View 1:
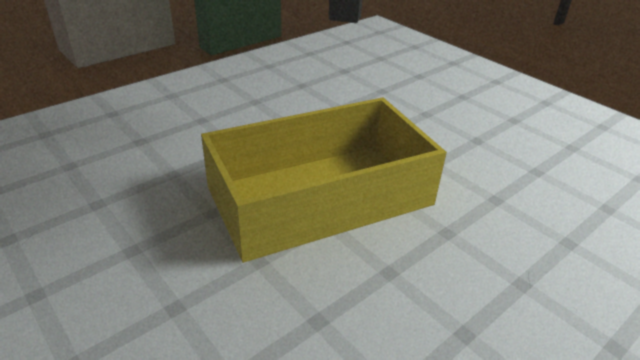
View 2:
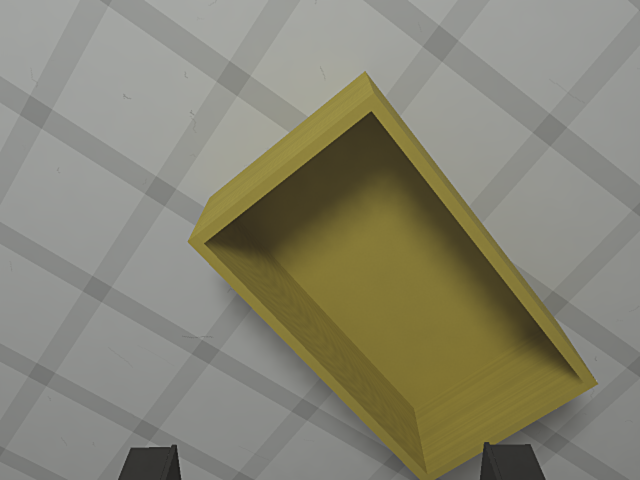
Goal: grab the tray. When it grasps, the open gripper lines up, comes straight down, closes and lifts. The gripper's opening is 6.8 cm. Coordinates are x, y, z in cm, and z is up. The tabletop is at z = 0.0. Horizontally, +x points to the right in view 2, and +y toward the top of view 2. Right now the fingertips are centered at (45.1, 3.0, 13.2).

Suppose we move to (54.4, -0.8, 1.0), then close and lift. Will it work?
Yes.

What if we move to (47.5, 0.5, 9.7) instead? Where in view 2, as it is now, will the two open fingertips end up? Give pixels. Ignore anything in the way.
(292, 448) and (524, 447)
